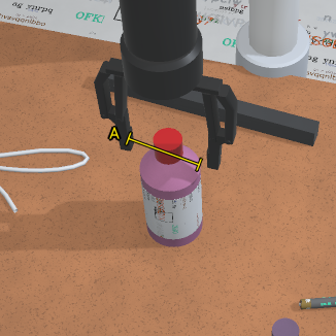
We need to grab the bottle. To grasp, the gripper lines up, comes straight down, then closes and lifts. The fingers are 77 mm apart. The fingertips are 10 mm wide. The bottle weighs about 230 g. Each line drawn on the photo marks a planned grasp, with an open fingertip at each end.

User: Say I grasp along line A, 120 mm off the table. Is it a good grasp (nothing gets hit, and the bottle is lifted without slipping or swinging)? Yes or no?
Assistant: Yes
